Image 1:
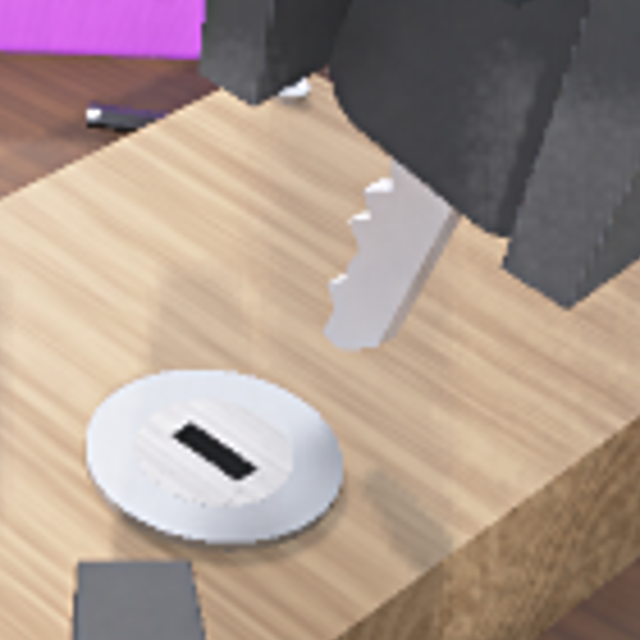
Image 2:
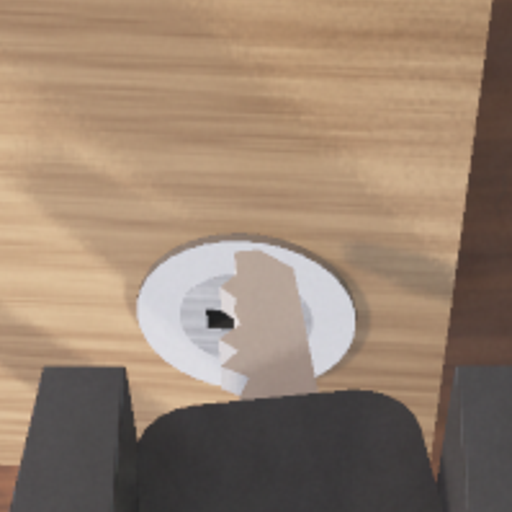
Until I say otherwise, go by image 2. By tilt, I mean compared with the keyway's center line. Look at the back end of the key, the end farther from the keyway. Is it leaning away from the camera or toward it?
Toward it
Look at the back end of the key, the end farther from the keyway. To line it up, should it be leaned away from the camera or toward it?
Away
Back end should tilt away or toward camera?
away
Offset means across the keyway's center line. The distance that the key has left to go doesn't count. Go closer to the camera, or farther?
Farther.
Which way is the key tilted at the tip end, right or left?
Left
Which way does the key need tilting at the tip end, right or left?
Right
